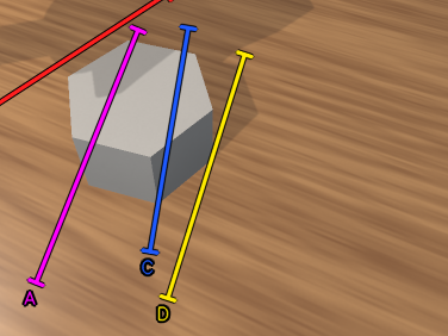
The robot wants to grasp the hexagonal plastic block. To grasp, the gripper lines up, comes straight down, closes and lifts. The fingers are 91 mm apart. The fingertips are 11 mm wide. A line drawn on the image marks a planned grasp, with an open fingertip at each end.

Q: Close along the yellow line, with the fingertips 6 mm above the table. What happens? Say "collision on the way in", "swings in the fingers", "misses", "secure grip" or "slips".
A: slips
